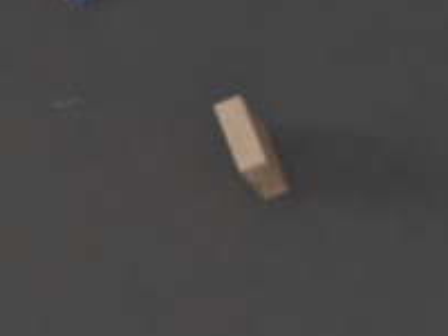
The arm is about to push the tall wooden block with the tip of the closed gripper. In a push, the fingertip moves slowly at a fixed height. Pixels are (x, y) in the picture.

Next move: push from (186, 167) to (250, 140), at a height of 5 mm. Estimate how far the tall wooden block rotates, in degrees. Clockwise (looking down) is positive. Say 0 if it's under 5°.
37
